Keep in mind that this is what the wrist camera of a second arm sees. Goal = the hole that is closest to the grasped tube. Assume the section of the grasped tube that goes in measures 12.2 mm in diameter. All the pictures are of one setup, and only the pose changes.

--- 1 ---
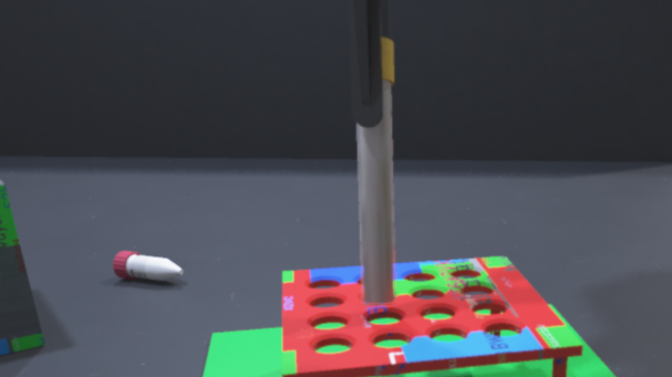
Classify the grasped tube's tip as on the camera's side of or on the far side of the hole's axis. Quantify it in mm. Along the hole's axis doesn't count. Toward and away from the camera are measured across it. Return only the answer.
Far side, 0.4 mm

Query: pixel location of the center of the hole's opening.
x=384, y=315

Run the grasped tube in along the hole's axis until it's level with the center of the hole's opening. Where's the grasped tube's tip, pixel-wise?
x=379, y=315

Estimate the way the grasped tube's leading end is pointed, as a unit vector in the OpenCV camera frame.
[0.02, 1.00, 0.06]

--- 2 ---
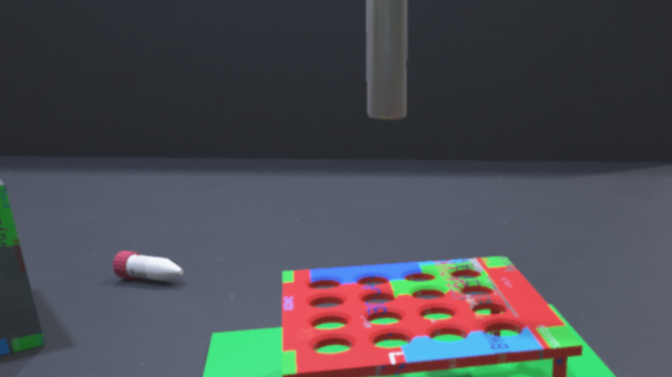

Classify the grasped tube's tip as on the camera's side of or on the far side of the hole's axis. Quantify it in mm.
Camera's side, 1.4 mm

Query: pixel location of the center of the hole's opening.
x=384, y=315

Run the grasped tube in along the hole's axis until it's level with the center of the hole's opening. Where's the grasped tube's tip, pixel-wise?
x=394, y=316

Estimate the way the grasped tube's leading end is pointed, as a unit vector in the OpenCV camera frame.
[-0.04, 0.93, 0.38]

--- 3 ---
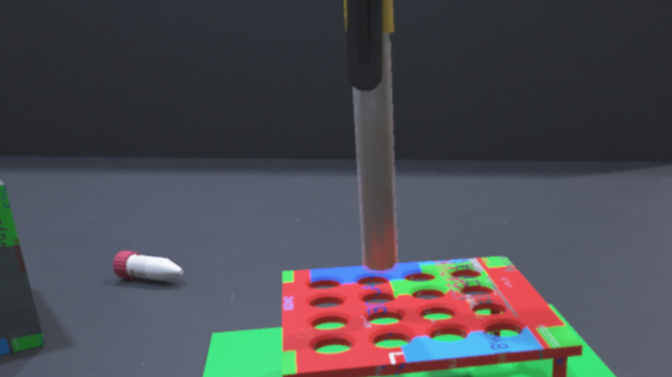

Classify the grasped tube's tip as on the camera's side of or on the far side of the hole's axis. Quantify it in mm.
Far side, 2.6 mm

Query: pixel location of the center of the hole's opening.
x=384, y=315

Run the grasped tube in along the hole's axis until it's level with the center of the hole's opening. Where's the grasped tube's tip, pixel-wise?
x=382, y=312

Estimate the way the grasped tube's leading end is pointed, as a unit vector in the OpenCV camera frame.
[-0.01, 0.92, 0.40]
